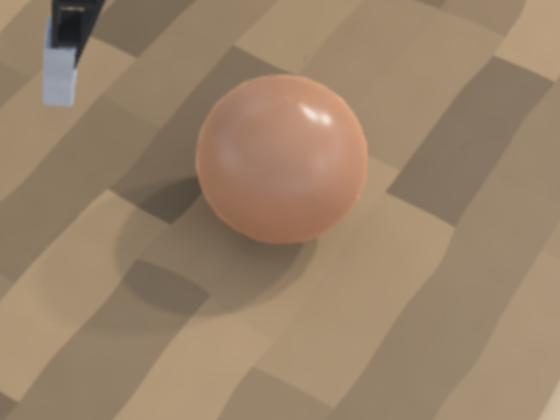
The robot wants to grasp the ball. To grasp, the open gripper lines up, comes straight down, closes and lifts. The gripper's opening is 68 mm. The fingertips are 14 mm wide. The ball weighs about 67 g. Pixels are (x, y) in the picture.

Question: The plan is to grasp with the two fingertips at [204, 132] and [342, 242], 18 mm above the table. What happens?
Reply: It's held firmly, and lifts cleanly.
